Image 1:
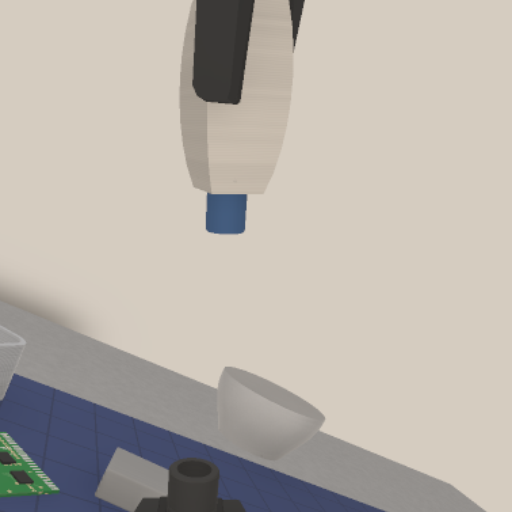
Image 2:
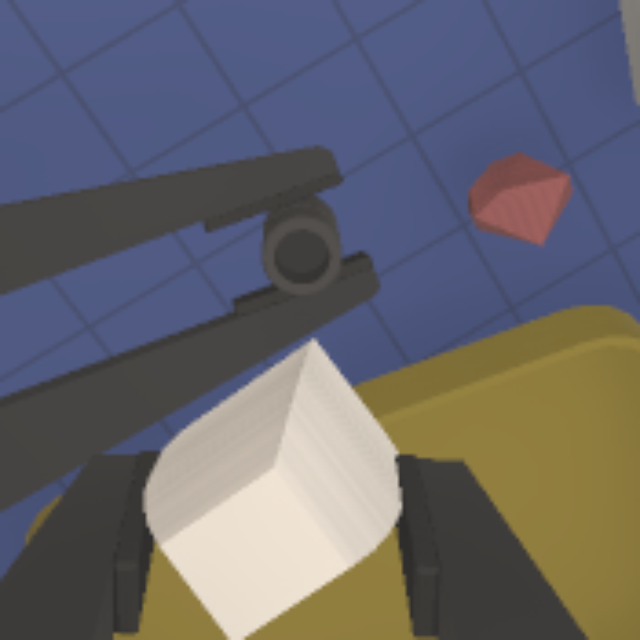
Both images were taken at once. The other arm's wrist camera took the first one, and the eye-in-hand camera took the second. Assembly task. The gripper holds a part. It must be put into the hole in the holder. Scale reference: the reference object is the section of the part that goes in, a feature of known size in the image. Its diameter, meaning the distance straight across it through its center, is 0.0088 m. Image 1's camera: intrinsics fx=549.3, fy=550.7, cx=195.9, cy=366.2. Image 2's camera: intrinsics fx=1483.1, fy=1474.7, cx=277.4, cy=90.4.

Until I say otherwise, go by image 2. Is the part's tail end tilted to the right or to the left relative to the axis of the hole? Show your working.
Tip at [305, 391]
30 mm back along its center line: [276, 484]
If it were straight, that would be at [309, 481]
The difference has a component of 32.9 px to the left
At about 9.92 px/mm, that's 32.9 / 9.92 = 3.3 mm
Its tail end leans asin(3.3 / 30) = 6° that way, so its tip points to the right
So: left
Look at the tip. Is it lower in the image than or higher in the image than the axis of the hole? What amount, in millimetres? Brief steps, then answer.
Tip at [305, 391], hole at [302, 257]
Gap along the axis ≈ 60.0 mm
Pushed straight in, it lands at [300, 278]
Its miss has a component of 21.4 px toward the bottom of the picture
Scale that way ≈ 6.07 px/mm
Offset = 21.4 / 6.07 = 3.5 mm
So: 3.5 mm lower
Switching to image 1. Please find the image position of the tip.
[225, 231]
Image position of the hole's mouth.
[194, 468]
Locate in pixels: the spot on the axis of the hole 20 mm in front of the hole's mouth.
[199, 396]
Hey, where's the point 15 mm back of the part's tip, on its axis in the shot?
[228, 159]
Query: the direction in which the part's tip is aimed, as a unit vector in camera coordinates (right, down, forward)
[-0.03, 0.92, 0.40]
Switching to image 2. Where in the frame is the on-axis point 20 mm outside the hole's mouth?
[303, 286]
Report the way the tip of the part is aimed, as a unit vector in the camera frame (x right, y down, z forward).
[0.11, -0.11, 0.99]
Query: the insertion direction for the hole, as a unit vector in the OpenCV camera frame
[0.00, -0.10, 0.99]
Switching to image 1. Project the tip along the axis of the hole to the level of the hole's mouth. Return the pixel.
[206, 472]
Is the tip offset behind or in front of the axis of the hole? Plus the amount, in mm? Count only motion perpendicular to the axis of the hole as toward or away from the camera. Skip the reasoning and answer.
1.4 mm in front
